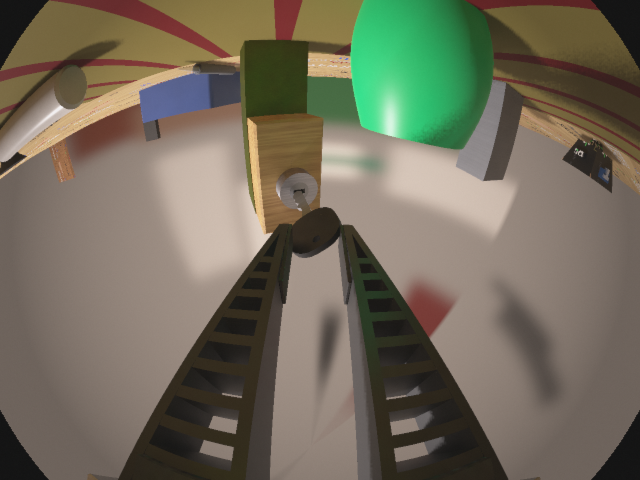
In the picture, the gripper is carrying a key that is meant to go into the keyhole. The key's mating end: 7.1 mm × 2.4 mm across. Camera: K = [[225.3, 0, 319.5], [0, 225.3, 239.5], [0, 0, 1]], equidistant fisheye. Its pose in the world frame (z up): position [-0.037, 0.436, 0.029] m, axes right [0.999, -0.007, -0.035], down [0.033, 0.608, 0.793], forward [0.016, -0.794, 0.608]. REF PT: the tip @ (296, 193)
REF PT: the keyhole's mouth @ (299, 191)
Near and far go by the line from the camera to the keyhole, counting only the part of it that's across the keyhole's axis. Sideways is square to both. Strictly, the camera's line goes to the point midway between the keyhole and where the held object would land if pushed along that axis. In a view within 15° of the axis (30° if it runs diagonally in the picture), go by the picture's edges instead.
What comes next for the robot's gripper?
Swing the key's rear end 6° to the right and 4° away from the viewer, pivoting on its tip. Turn it 30° clockwise, as seen from its rear end. Move the key 2.1 mm to the right. Then push it straight in.
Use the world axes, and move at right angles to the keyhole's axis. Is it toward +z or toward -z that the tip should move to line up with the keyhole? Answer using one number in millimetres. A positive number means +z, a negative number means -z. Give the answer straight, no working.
-0.8
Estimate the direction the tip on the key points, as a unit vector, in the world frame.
[-0.28, -0.96, 0.00]
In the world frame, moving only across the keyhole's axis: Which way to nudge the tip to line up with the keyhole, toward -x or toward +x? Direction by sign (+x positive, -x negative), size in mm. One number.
1.8
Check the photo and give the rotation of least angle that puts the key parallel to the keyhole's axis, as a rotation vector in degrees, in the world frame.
[0, 0, -7]
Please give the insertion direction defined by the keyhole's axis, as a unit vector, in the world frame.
[-0.40, -0.92, 0.00]
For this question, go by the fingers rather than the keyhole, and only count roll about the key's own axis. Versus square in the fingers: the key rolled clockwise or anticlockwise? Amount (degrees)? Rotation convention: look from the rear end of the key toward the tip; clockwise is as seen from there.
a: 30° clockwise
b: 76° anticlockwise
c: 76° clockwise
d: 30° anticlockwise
d
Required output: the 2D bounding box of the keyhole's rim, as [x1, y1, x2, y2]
[293, 188, 304, 194]
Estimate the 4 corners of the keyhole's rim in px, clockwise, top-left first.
(293, 190), (304, 188), (304, 192), (293, 194)
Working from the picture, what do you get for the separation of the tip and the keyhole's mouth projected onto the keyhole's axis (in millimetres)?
0.3 mm
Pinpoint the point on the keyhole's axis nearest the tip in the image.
(299, 191)
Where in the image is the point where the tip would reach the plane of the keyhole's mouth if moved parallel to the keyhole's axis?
(296, 193)
